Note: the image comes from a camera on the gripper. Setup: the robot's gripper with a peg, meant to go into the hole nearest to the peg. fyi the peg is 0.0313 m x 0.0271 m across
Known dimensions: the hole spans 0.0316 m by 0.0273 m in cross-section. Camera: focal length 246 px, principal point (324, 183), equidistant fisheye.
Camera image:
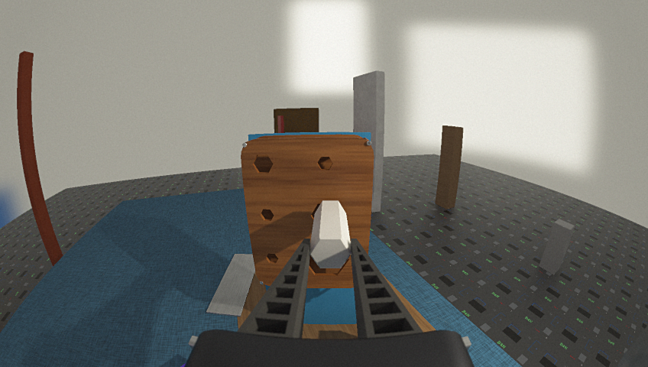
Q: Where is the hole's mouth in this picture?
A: (325, 215)
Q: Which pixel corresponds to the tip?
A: (330, 213)
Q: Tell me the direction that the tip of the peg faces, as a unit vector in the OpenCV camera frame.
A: [0.02, -0.28, 0.96]
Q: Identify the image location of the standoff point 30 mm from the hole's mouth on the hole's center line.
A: (324, 228)
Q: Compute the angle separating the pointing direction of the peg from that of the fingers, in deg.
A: 3 deg
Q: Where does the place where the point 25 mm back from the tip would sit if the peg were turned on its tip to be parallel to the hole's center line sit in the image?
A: (330, 223)
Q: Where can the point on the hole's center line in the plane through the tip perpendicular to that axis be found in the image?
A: (325, 220)
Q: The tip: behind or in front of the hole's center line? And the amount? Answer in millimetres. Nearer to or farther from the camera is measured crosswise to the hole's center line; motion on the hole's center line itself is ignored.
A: in front, 8 mm
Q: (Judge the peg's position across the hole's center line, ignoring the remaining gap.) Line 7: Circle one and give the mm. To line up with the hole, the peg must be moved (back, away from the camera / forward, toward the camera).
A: Back, away from the camera, 8 mm
